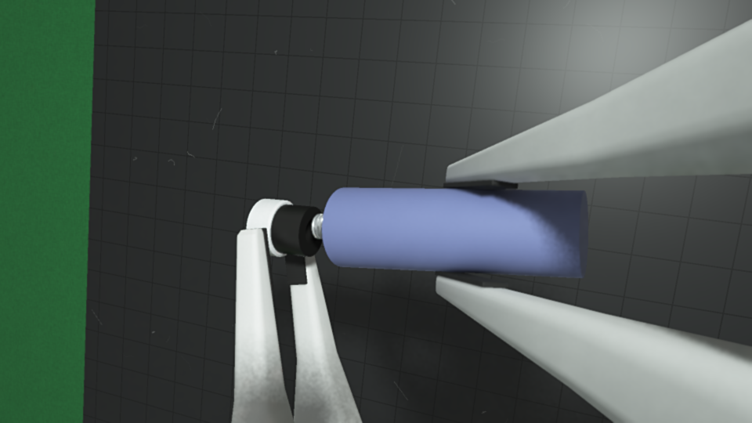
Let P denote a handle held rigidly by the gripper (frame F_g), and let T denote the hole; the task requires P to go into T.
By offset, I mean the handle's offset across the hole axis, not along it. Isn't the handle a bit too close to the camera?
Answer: Yes
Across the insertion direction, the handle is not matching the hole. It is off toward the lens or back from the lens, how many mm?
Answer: Toward the lens, 6 mm.
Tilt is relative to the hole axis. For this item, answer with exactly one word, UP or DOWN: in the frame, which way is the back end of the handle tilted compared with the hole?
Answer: UP
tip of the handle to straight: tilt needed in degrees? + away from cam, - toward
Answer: -6°
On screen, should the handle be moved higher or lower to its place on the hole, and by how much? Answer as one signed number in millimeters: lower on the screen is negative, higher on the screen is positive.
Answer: -2 mm
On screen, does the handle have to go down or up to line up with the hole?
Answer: Down
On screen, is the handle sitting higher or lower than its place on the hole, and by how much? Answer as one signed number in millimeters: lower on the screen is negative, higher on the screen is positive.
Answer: +2 mm
